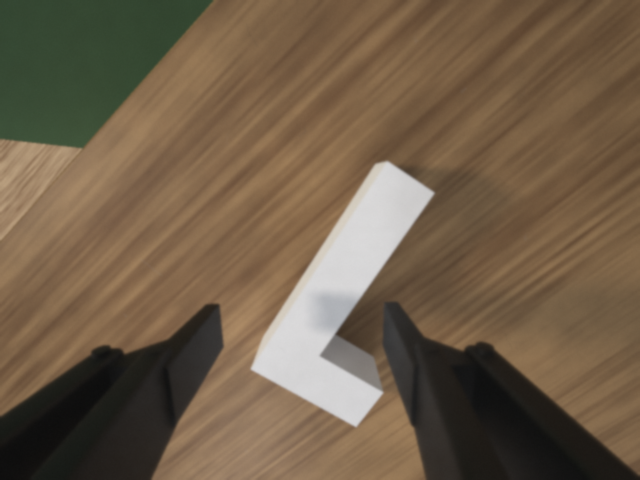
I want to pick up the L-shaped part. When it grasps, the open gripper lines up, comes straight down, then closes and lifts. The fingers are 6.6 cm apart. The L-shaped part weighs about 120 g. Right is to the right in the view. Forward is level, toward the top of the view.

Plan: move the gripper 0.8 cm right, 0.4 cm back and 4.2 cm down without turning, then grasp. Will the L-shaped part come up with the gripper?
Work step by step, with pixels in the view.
Open fingertips: [262, 293] and [381, 292]
Their height above the table: 1.3 cm
Way in: clear.
The fingers overlap it by 1.8 cm from their tips.
Width at the pads: 4.2 cm
Once gripped, the pads press on it head-on.
Weight: about 120 g
Center of mass: [335, 301], 0.7 cm horizontally from the middle of where it's gripped
The pads can hold that.
Answer: Yes

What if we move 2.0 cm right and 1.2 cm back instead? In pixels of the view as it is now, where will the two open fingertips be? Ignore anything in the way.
[271, 353] and [430, 352]

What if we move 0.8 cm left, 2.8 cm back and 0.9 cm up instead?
[200, 400] and [365, 399]
